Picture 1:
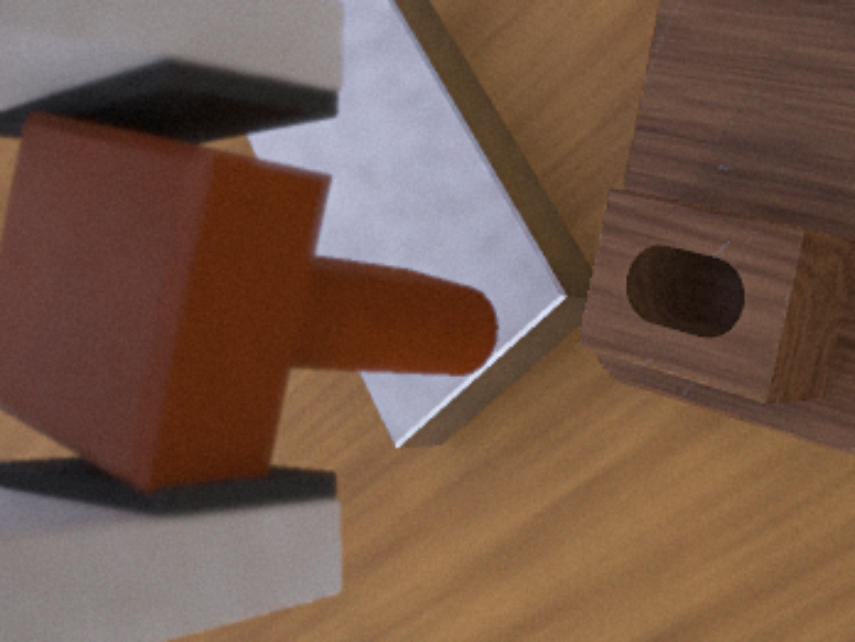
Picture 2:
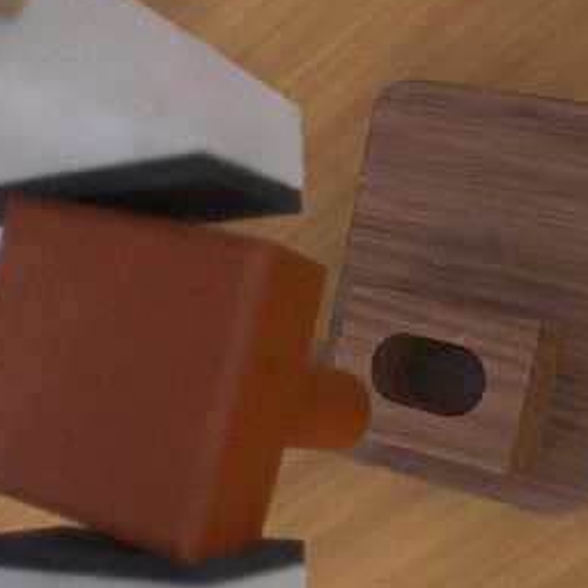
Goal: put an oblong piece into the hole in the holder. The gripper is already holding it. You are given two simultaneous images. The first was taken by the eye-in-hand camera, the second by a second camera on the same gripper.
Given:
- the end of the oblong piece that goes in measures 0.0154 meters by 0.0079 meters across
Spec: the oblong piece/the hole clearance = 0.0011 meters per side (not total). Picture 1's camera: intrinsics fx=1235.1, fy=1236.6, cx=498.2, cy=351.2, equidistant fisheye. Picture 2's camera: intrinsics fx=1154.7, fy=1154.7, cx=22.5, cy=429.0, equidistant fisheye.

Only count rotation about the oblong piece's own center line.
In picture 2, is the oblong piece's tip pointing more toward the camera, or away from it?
away
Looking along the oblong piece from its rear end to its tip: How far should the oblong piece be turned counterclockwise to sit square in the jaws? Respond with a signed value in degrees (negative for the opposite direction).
+14.5
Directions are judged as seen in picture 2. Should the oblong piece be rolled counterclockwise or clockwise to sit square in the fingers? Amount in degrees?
counterclockwise, 14.5 degrees
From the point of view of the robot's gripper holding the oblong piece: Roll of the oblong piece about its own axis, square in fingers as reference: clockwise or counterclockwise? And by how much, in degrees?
clockwise, 14.5 degrees
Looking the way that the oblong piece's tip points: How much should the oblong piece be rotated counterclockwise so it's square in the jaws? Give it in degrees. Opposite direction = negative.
+14.5
